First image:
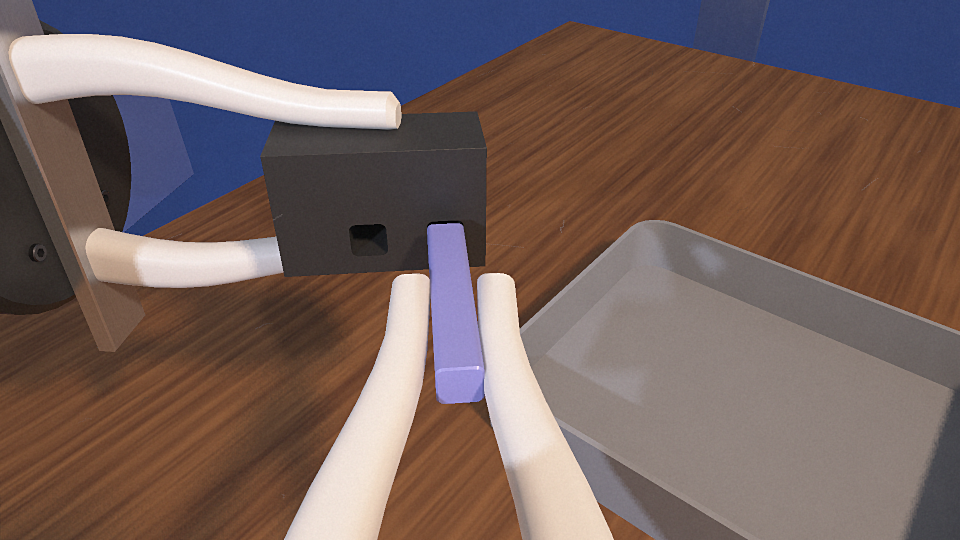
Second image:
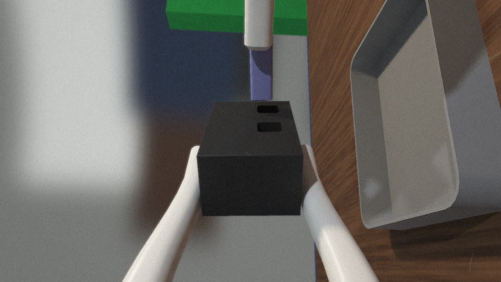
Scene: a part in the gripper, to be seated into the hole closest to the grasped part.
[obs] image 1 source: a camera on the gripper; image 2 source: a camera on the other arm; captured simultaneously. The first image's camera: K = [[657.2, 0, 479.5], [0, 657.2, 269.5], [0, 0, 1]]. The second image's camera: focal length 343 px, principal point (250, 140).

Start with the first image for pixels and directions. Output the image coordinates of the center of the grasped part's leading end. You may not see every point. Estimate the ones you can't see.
(445, 238)
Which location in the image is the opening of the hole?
(445, 236)
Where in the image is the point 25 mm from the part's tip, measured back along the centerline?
(451, 300)
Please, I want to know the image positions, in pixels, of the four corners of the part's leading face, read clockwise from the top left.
(426, 223), (463, 222), (463, 253), (428, 254)
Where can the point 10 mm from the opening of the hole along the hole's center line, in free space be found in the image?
(448, 258)
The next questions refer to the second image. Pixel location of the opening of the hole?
(267, 109)
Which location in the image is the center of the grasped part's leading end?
(261, 97)
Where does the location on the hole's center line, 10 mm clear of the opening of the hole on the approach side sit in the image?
(268, 85)
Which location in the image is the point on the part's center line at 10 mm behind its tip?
(261, 73)
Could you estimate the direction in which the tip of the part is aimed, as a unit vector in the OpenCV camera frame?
[0.03, 0.90, 0.43]
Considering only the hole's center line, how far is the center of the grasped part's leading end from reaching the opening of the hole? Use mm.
5.1 mm
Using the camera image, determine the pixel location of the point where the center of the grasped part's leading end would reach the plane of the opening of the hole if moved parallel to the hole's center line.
(261, 109)
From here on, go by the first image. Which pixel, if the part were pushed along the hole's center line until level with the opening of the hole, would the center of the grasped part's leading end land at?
(444, 227)
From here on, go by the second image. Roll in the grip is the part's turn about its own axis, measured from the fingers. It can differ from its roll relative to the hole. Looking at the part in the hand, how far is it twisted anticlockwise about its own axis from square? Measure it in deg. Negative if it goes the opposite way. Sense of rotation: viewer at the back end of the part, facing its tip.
0.1
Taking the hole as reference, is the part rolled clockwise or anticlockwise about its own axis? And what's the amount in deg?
0.0°
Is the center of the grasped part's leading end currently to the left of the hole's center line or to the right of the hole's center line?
left
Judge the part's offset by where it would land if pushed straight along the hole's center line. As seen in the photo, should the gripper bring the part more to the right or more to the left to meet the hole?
It should bring it more to the right.
